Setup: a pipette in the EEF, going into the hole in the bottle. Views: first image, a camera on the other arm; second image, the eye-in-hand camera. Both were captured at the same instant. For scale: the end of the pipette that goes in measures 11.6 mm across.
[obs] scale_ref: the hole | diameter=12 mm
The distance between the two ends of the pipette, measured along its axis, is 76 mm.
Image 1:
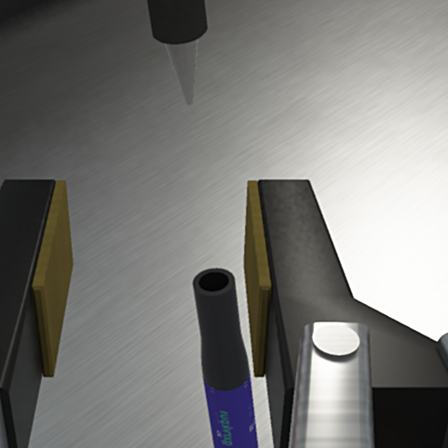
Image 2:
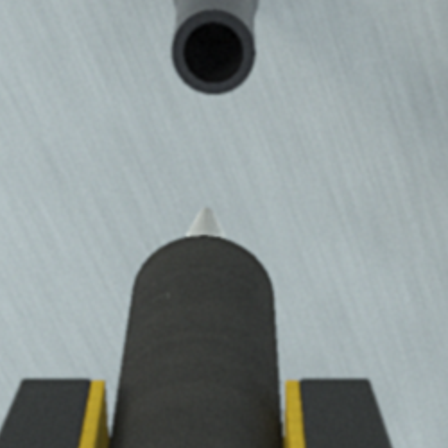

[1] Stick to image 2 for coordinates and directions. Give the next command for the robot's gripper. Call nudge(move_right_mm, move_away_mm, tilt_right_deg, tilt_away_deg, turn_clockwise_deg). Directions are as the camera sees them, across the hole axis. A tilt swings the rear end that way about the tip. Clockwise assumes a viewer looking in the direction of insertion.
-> nudge(-0.1, 0.1, 0, 0, 0)

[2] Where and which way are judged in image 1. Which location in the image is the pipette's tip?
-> (189, 103)

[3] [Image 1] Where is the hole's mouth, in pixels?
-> (213, 281)

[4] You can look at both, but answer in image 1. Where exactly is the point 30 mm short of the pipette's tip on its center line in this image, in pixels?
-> (178, 19)

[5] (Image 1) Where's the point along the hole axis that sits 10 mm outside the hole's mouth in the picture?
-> (211, 261)

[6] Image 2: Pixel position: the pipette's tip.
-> (206, 215)

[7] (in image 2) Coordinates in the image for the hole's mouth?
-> (213, 53)

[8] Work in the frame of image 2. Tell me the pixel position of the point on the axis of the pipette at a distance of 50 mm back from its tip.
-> (198, 405)

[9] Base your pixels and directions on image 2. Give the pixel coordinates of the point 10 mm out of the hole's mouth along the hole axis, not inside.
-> (212, 68)

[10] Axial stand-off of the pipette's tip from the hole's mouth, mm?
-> 78.7 mm

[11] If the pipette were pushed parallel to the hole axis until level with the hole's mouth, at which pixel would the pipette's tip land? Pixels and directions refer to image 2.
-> (213, 52)

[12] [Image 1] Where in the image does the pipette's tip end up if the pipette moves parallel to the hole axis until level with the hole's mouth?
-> (213, 281)

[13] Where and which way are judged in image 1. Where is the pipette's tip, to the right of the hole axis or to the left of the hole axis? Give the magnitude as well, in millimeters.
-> Right, 0.1 mm
